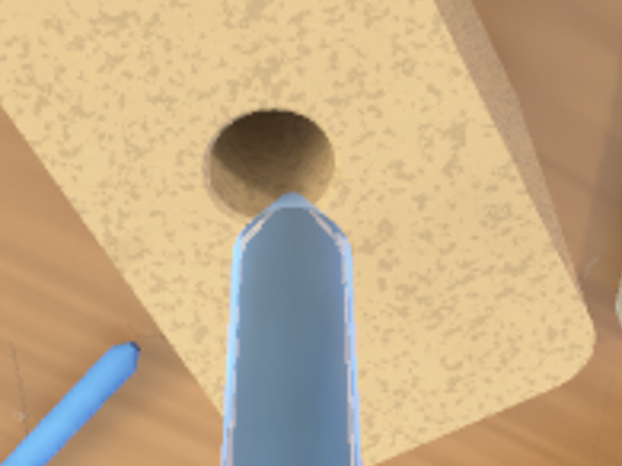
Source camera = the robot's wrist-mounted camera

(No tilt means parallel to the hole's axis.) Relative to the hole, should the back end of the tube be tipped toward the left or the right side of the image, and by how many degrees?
Toward the right side, 3.6 degrees
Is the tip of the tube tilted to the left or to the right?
The tip is tilted to the right.
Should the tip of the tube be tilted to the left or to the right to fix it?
The tip should be tilted to the left.
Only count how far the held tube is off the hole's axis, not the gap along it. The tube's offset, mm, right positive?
1 mm
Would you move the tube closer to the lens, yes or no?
No
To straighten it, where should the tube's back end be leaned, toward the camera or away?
It should be leaned away from the camera.
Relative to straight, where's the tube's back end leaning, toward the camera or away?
It's leaning toward the camera.
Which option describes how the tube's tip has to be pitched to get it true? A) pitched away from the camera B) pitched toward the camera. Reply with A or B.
B
